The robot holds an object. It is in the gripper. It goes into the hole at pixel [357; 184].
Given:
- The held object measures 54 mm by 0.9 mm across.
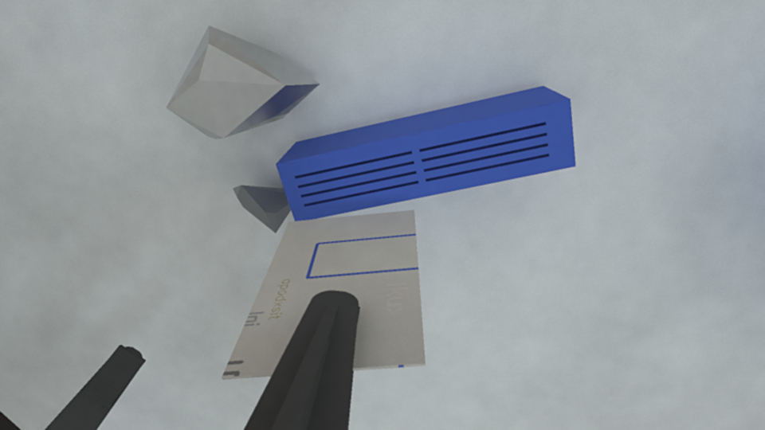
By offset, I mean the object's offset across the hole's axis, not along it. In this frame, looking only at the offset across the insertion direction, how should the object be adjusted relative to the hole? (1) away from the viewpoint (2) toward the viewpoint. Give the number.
2
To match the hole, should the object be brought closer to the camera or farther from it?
Closer
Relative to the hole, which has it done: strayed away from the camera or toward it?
away
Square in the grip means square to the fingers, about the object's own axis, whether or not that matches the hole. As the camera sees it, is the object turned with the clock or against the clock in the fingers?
against
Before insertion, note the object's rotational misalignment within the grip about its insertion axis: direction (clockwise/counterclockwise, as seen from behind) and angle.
Counterclockwise, 11°
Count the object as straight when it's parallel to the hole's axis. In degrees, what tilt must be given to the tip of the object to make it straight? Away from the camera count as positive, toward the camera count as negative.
+4°
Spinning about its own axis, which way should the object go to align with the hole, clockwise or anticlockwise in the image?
It should go anticlockwise.
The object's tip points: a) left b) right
a
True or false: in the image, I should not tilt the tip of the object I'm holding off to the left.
True
